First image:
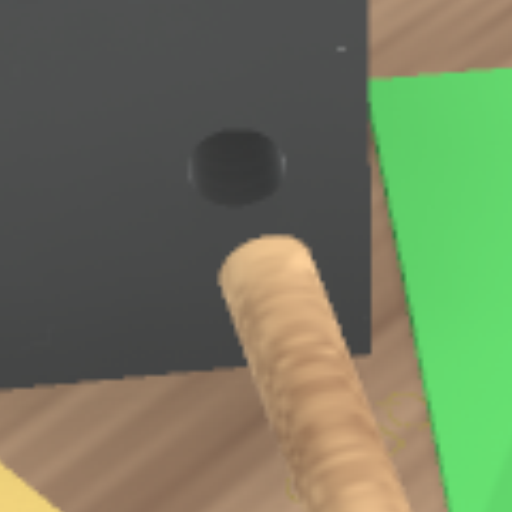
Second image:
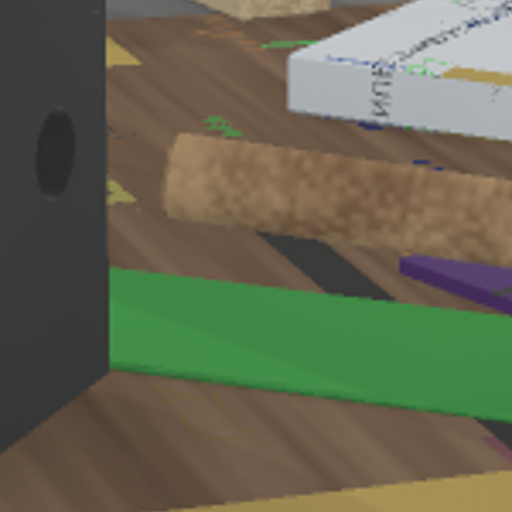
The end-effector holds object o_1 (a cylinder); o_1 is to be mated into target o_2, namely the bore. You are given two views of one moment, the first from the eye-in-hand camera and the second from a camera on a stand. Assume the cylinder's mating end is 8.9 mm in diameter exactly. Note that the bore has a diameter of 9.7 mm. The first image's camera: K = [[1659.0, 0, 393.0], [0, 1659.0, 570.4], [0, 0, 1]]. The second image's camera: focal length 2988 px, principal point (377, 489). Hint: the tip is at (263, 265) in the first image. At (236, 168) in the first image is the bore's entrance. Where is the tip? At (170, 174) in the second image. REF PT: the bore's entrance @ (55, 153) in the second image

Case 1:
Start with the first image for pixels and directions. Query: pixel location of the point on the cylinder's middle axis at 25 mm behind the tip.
(342, 476)

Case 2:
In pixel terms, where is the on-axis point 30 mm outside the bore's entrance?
(263, 398)

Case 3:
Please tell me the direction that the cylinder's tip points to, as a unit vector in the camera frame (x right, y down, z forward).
[-0.31, -0.82, 0.47]

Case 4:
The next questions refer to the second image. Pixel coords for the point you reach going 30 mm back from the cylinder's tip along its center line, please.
(454, 216)

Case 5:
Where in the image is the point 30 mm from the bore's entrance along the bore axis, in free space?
(325, 184)

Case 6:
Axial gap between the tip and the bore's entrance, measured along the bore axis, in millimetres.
12.3 mm

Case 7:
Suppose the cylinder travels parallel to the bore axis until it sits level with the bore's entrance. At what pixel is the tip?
(62, 162)

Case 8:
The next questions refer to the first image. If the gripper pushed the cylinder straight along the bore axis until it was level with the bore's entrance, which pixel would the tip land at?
(252, 177)

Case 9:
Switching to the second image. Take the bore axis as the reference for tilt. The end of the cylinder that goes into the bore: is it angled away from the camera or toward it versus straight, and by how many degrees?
Toward the camera, 12°

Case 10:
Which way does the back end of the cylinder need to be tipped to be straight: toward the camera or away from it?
The back end needs to be tipped toward the camera.

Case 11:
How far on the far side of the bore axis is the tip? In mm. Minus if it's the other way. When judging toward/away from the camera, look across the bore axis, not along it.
+1.8

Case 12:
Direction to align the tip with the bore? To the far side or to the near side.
near side

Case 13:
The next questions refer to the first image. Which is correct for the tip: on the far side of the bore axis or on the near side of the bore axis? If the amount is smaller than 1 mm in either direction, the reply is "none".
far side

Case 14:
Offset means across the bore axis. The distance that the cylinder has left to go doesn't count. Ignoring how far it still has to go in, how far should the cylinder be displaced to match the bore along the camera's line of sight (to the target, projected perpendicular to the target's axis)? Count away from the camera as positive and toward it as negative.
-1.3 mm
